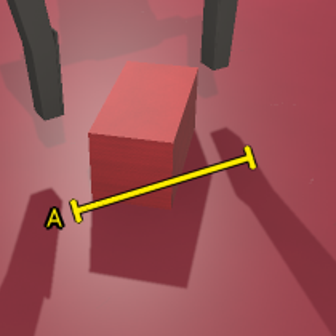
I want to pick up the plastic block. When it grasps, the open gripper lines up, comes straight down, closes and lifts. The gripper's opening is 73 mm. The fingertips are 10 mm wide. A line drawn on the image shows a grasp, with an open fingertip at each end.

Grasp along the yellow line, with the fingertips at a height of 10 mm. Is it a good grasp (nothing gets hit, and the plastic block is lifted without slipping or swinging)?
No.
